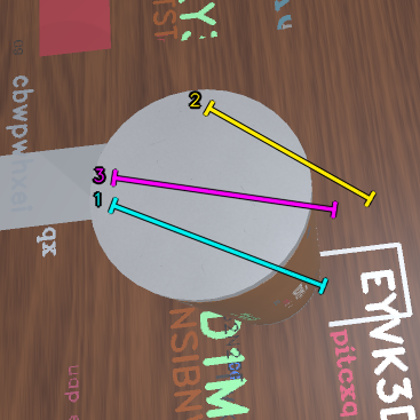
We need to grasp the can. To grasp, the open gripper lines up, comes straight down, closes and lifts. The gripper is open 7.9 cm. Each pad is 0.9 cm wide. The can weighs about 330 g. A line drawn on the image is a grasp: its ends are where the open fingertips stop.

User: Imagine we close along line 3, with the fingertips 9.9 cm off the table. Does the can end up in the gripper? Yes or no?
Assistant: Yes
